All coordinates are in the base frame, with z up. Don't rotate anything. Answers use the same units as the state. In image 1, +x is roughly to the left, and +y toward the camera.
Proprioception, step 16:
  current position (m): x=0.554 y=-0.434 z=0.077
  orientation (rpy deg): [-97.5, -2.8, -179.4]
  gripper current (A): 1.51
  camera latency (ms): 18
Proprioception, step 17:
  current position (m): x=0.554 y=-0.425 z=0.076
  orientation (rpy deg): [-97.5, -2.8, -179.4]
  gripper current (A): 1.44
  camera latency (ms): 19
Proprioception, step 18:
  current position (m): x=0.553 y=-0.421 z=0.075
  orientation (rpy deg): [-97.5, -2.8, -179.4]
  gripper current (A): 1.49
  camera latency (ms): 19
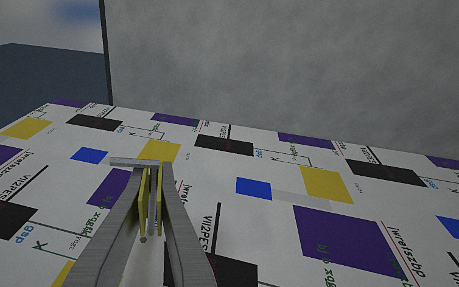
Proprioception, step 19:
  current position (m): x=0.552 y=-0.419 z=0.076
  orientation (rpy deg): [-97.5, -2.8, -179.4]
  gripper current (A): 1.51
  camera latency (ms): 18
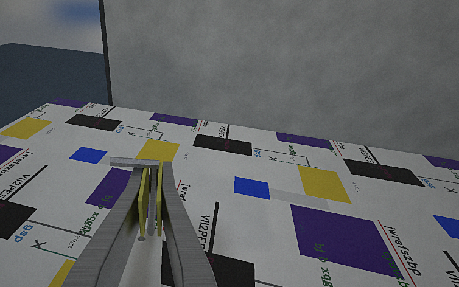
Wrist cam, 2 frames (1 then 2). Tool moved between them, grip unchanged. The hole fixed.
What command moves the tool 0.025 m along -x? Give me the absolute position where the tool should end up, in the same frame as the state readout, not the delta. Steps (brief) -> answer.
Now at x=0.552 y=-0.419 z=0.076
Move by x=-0.025 y=0.000 z=0.000
x: 0.552 - 0.025 = 0.527
y: -0.419 + 0.000 = -0.419
z: 0.076 + 0.000 = 0.076
Answer: x=0.527 y=-0.419 z=0.076
